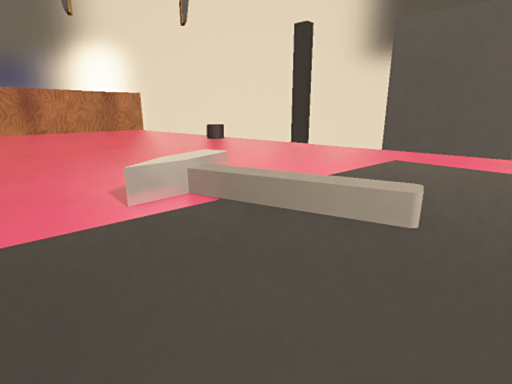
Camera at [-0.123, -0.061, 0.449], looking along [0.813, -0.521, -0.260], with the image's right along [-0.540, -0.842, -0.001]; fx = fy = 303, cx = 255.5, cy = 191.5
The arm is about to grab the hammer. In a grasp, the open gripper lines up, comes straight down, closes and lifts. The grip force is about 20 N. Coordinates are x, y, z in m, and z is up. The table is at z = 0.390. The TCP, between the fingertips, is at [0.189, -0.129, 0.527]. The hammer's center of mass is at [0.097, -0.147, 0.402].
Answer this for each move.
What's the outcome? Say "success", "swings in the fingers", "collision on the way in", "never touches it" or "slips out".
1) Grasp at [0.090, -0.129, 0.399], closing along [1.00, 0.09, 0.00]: success
